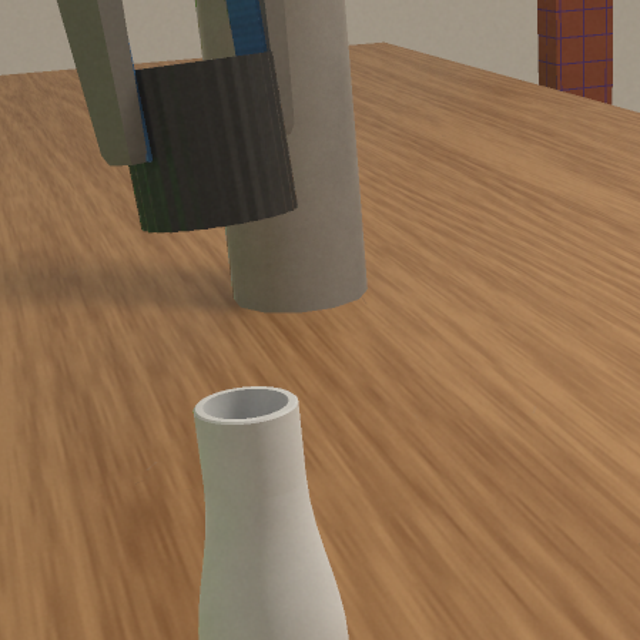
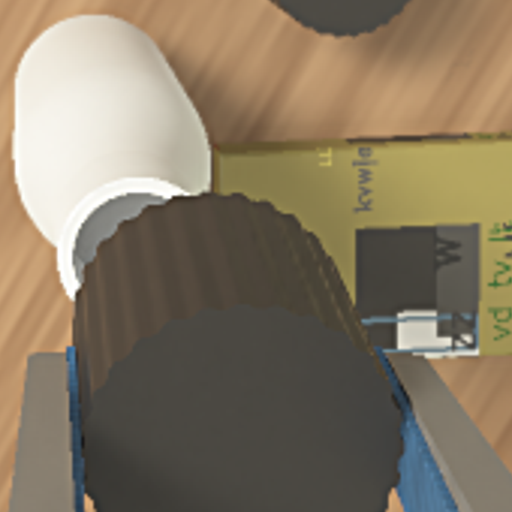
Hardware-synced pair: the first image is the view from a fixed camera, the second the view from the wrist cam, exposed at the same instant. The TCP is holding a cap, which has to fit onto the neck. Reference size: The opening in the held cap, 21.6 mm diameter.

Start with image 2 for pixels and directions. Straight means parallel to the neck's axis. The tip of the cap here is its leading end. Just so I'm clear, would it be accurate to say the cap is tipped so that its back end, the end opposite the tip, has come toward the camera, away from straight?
No
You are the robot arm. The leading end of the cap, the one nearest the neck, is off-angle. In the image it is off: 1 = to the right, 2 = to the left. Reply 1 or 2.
1
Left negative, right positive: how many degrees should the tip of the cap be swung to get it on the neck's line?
-3°
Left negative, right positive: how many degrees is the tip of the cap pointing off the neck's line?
3°
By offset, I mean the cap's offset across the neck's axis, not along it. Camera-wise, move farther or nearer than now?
Farther
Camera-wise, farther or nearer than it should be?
Nearer
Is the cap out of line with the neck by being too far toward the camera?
Yes
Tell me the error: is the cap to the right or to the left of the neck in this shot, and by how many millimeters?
To the right, 5.2 millimeters
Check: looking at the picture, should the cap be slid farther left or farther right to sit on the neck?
Farther left
